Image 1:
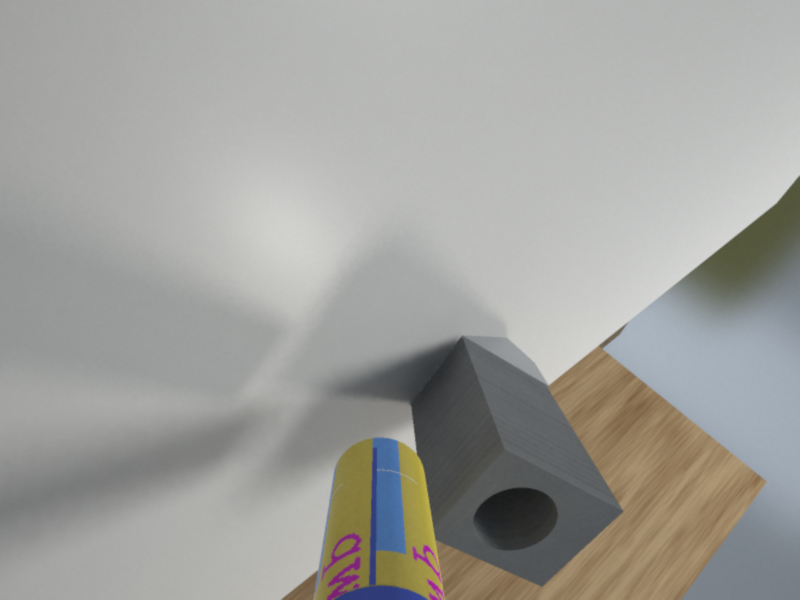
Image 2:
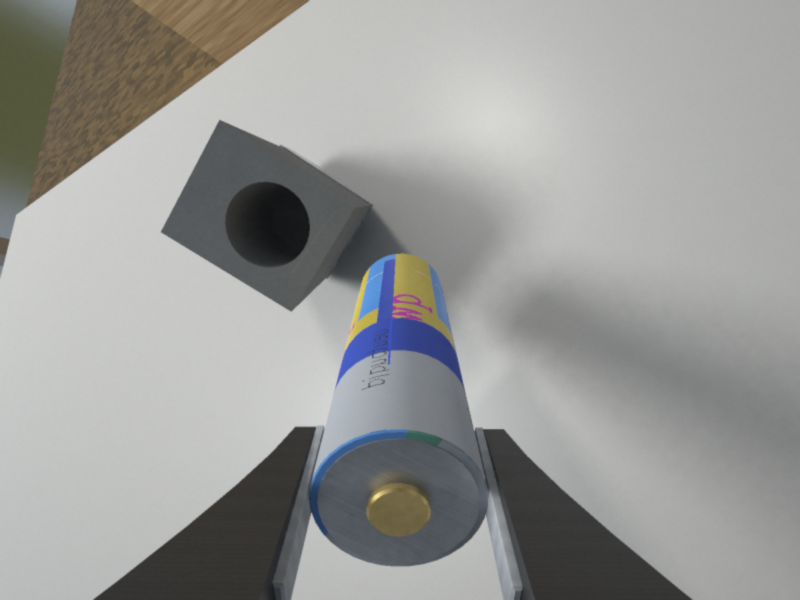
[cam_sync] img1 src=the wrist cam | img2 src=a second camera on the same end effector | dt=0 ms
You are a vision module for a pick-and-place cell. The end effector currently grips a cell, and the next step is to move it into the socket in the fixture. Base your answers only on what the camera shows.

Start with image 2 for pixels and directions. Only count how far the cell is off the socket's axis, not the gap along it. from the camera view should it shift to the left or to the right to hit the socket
to the left

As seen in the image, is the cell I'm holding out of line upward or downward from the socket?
downward

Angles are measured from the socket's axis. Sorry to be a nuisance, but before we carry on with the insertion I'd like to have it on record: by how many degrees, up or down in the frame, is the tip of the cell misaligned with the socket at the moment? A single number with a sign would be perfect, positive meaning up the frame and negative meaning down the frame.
+10°
